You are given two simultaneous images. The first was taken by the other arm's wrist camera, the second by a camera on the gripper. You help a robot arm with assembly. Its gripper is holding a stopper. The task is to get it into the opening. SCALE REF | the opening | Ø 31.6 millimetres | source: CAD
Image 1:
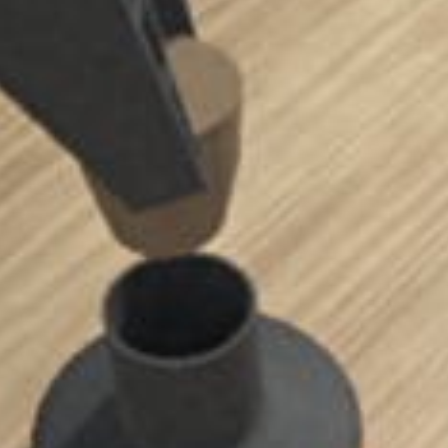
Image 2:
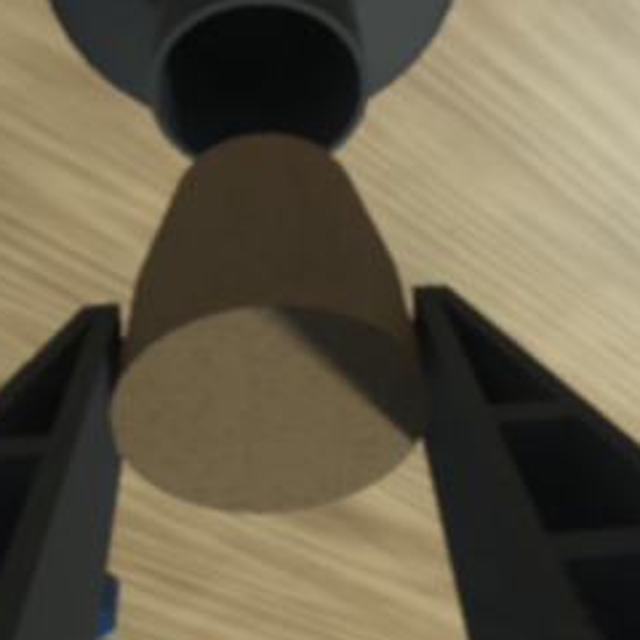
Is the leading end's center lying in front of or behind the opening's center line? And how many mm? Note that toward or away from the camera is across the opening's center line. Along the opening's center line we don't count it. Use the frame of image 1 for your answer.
behind, 0.1 mm

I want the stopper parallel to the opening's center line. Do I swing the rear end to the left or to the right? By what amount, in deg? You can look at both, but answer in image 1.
0°

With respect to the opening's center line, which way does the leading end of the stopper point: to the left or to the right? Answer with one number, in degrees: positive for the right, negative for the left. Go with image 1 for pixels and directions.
0

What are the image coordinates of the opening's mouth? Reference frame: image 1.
(178, 304)

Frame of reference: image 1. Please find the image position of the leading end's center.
(167, 215)

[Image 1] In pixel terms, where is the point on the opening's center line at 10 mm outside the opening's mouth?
(174, 272)

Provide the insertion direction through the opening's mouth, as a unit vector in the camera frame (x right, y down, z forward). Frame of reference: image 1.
[-0.03, 0.56, 0.83]

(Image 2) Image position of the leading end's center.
(265, 206)

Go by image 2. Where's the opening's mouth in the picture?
(260, 92)

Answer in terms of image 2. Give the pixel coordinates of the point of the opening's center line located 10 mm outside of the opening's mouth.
(261, 131)

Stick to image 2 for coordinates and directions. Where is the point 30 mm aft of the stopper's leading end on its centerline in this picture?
(271, 394)

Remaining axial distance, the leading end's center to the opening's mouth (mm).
26.5 mm

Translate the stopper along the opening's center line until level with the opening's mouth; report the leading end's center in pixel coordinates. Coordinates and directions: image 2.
(260, 92)

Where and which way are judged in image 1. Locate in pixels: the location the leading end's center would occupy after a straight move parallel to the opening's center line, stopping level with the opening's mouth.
(178, 304)
